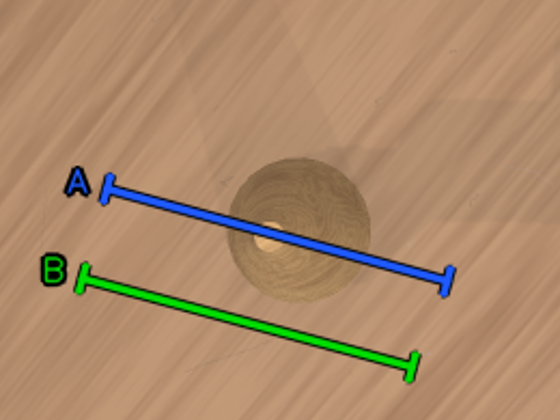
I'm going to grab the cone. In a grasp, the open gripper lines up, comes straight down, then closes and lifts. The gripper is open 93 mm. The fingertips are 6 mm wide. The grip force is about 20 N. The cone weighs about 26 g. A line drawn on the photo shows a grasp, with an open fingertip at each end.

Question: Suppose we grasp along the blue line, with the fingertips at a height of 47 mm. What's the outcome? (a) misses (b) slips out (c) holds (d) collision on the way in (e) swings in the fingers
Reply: c
